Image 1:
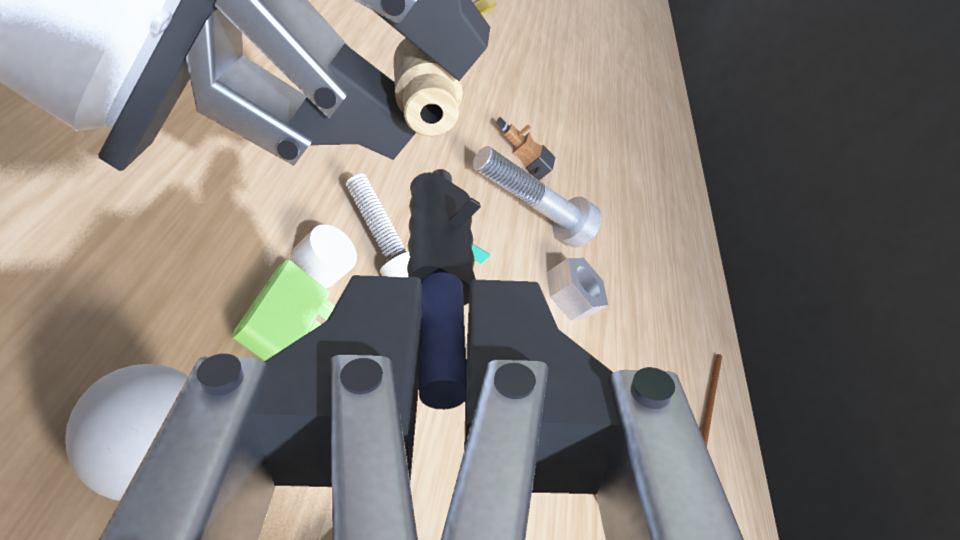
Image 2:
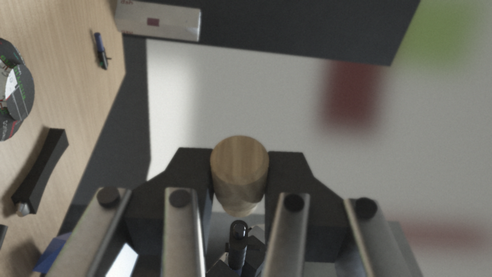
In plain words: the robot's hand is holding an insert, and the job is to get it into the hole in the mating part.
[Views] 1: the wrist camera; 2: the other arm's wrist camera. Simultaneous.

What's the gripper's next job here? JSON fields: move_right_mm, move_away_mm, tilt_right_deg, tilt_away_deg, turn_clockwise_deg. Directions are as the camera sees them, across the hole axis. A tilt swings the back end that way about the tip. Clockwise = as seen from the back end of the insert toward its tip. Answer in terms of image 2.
{"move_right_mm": -0.1, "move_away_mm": 0.0, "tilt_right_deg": 3, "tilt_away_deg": 3, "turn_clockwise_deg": 0}
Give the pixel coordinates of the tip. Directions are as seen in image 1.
x=440, y=176
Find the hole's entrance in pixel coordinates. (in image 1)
x=431, y=113
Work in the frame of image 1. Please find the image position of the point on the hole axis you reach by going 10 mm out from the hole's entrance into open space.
x=435, y=141
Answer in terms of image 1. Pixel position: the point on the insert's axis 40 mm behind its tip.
x=442, y=351
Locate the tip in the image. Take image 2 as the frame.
x=239, y=228
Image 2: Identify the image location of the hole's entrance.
x=239, y=200
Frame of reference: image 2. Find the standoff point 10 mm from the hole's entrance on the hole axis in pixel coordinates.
x=239, y=214
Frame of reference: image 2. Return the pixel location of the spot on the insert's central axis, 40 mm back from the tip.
x=234, y=267
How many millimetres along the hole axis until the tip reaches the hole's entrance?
22 mm
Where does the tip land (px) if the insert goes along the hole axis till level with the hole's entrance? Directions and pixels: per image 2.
x=239, y=200
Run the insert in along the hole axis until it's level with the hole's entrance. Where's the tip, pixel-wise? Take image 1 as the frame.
x=431, y=113
